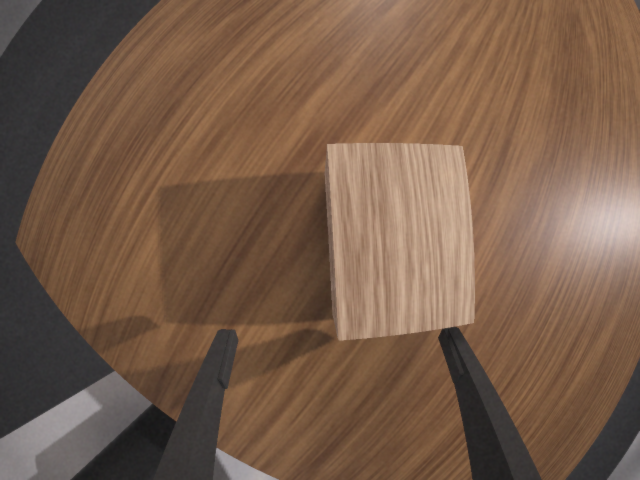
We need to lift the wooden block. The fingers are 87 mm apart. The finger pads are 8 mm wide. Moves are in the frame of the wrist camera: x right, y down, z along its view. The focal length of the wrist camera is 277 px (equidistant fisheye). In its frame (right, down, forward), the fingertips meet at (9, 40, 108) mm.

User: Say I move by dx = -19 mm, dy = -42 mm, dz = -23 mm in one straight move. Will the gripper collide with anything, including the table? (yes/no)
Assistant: yes
